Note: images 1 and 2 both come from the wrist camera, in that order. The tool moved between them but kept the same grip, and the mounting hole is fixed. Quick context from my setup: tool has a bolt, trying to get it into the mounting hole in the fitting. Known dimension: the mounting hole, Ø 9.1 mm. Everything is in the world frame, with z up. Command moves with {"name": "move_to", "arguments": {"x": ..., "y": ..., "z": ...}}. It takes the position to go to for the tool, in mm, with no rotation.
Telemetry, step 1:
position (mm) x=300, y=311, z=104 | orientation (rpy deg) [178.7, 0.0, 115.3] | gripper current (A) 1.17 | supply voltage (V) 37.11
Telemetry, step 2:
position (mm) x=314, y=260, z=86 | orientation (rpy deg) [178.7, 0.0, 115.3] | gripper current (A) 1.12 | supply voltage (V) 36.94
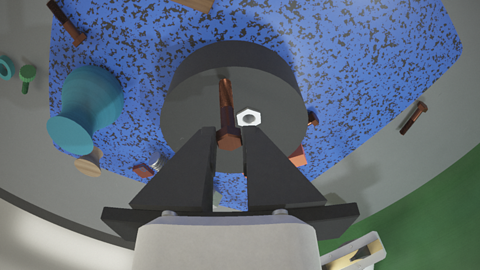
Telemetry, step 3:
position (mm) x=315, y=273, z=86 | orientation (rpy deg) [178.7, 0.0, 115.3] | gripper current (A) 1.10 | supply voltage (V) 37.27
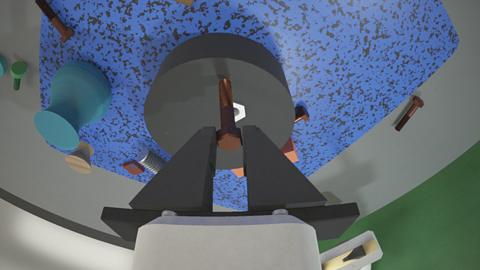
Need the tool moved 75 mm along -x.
{"name": "move_to", "arguments": {"x": 240, "y": 273, "z": 86}}
